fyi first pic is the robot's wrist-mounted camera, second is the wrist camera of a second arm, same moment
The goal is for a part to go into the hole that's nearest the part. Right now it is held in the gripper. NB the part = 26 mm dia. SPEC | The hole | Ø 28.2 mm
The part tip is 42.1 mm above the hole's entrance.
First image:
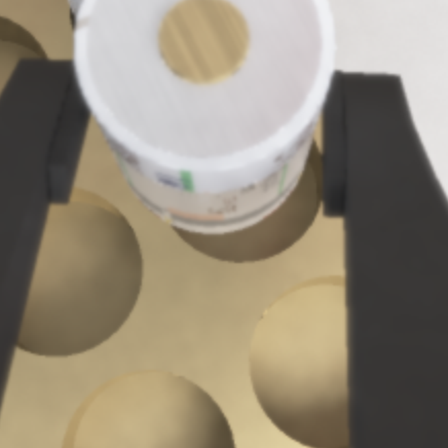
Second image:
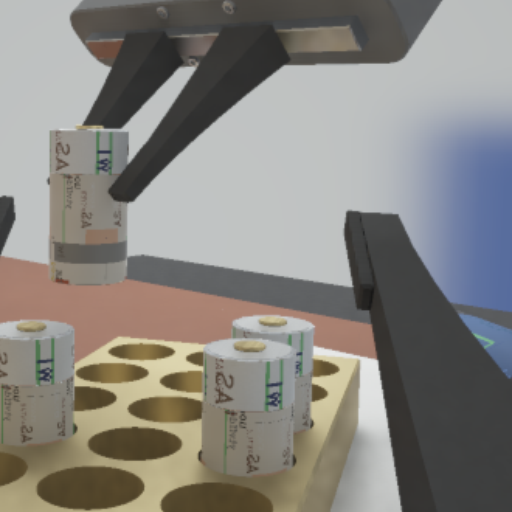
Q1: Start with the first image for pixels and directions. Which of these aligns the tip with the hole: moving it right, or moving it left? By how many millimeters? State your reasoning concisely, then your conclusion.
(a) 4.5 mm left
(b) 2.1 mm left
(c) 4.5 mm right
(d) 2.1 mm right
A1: Tip at [212, 138], hole at [240, 178]
Gap along the axis ≈ 42.1 mm
Pushed straight in, it lands at [213, 186]
Its miss has a component of 27.0 px left
Scale that way ≈ 6.0 px/mm
Offset = 27.0 / 6.0 = 4.5 mm
Final answer: c

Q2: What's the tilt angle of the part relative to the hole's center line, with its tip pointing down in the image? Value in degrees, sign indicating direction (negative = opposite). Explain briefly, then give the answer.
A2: Tip at [212, 138]
50 mm back along its center line: [204, 41]
If it were straight, that would be at [209, 41]
The difference has a component of 0.7 px up in the image
At about 9.78 px/mm, that's 0.7 / 9.78 = 0.1 mm
Its tail end leans asin(0.1 / 50) = 0° that way
Final answer: 0

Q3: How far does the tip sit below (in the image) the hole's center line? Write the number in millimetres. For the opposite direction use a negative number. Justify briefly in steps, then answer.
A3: Tip at [212, 138], hole at [240, 178]
Gap along the axis ≈ 42.1 mm
Pushed straight in, it lands at [213, 186]
Its miss has a component of 8.0 px down in the image
Scale that way ≈ 5.93 px/mm
Offset = 8.0 / 5.93 = 1.3 mm
Final answer: 1.3
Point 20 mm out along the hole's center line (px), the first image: [242, 157]
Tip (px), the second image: [87, 278]
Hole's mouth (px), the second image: [76, 398]
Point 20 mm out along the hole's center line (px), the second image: [76, 341]
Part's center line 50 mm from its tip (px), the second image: [89, 129]
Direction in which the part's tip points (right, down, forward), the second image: [-0.02, 0.99, 0.13]
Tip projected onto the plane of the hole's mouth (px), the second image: [87, 400]
